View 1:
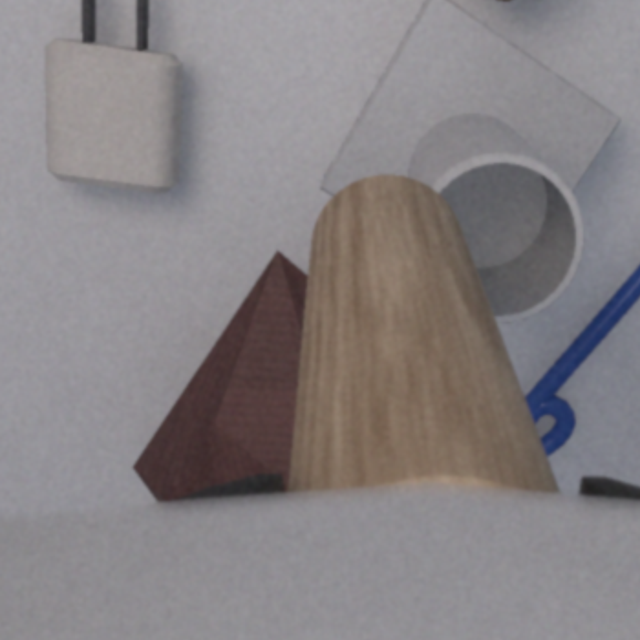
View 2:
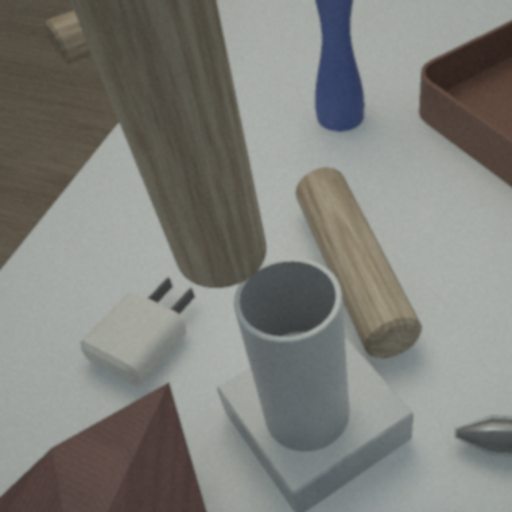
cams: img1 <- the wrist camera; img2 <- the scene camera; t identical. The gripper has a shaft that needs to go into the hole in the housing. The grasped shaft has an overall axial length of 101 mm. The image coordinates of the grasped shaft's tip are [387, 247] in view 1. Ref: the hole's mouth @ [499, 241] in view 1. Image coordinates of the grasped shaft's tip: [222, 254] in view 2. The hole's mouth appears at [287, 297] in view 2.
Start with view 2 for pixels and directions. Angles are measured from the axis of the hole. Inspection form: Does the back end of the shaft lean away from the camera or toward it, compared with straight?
The back end leans 5° toward the camera.

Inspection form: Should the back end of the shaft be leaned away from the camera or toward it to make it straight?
The back end should be leaned 5° away from the camera.

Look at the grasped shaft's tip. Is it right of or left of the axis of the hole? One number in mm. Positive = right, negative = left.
-15.7

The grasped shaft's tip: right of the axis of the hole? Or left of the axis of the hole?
Left

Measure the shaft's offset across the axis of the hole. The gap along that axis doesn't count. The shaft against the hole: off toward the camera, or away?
away

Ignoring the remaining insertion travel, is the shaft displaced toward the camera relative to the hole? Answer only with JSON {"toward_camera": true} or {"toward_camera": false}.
{"toward_camera": false}

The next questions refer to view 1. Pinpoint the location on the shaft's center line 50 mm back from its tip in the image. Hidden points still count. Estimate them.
[403, 367]

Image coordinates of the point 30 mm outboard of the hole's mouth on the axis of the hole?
[519, 284]

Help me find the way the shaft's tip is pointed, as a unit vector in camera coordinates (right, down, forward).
[-0.10, -0.46, 0.88]

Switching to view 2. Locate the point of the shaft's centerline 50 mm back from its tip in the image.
[183, 123]

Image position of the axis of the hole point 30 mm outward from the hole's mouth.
[275, 225]

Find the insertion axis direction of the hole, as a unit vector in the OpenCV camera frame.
[0.00, 0.59, 0.81]

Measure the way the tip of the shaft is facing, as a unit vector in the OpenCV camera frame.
[-0.01, 0.52, 0.86]

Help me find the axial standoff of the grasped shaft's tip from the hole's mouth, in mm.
9.2 mm

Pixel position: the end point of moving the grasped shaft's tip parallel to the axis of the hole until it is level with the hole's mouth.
[228, 275]

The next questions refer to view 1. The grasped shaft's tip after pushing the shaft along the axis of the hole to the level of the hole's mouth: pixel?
[387, 236]

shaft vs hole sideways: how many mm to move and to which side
20.4 mm, right

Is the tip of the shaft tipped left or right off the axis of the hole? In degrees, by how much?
Left, 2°

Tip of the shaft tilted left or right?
Left
